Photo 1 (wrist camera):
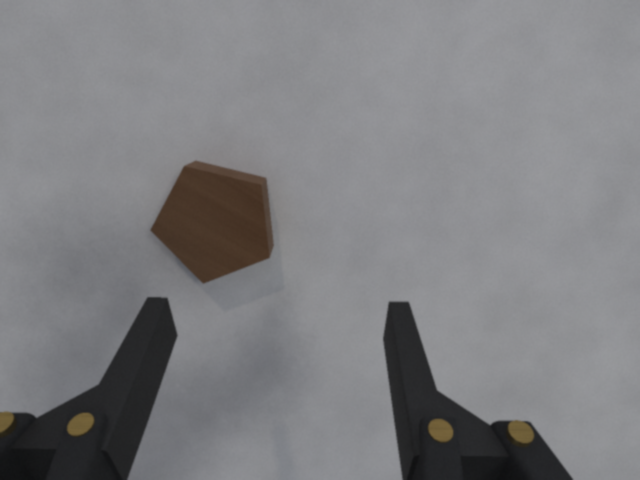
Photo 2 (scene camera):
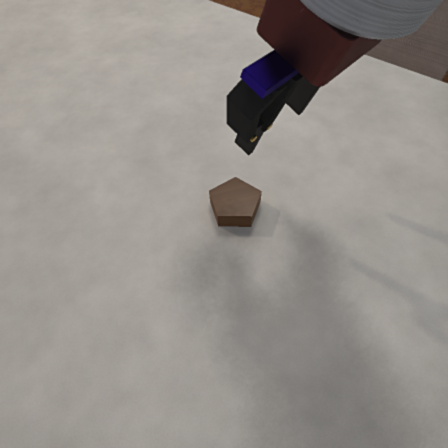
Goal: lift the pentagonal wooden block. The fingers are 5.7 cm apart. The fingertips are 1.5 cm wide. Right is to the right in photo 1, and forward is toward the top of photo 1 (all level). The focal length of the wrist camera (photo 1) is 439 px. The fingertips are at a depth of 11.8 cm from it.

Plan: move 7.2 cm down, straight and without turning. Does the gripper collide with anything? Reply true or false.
true

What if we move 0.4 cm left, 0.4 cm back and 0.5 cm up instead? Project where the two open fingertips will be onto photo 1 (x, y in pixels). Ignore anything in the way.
(153, 342) and (373, 346)

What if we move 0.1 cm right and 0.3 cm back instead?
(176, 326) and (388, 330)
